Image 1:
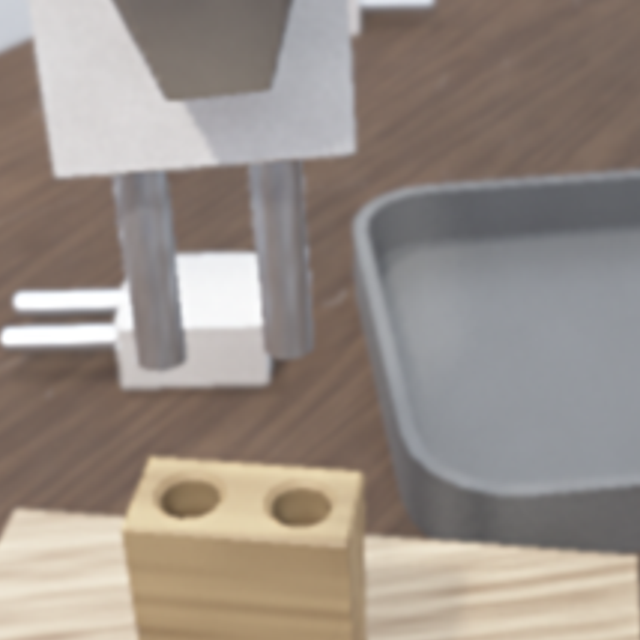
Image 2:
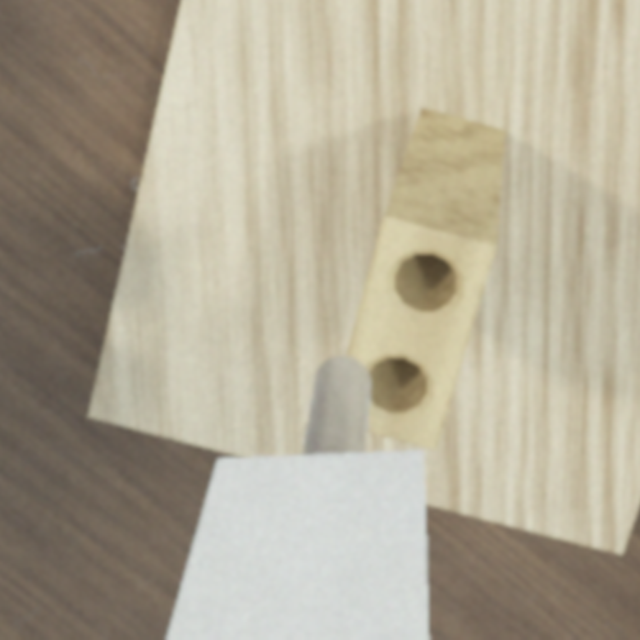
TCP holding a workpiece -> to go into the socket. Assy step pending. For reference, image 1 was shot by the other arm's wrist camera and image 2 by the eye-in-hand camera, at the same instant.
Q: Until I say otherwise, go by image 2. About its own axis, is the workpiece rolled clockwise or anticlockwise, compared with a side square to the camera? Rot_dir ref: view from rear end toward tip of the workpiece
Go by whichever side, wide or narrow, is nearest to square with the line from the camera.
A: anticlockwise

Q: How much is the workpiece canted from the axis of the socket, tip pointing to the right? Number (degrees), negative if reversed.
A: -5.7

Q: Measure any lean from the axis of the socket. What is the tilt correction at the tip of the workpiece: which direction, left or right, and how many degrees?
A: Right, 5.7°

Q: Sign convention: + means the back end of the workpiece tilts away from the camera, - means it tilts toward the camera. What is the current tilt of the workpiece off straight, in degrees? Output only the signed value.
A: -1.8

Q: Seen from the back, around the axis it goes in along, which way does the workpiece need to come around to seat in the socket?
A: Clockwise

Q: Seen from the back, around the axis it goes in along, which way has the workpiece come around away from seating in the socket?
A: Counterclockwise

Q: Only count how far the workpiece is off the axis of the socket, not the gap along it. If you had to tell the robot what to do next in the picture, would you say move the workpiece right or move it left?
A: I'd say move it right.

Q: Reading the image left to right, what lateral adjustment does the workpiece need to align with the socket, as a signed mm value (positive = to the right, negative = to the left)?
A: +3.5 mm
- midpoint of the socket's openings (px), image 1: (244,498)
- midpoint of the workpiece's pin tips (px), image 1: (225,353)
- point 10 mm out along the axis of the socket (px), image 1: (238,423)
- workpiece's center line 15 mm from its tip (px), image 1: (211,207)
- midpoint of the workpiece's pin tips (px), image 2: (343,446)
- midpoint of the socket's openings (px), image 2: (410,337)
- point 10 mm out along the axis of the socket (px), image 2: (399,387)
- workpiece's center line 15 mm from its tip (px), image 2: (332,560)
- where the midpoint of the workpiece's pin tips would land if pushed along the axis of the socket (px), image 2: (376,331)
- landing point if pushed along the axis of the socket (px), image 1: (240,520)
